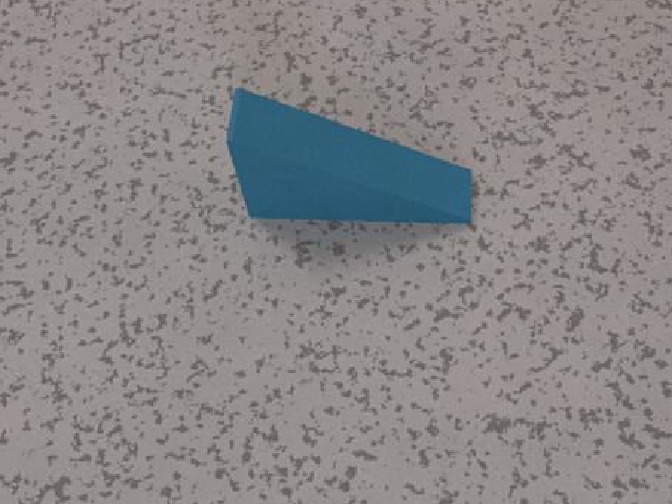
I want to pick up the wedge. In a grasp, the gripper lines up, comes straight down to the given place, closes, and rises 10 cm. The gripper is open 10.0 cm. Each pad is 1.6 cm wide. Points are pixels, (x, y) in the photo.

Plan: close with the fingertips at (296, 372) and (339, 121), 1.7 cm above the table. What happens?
It's held firmly, and lifts cleanly.
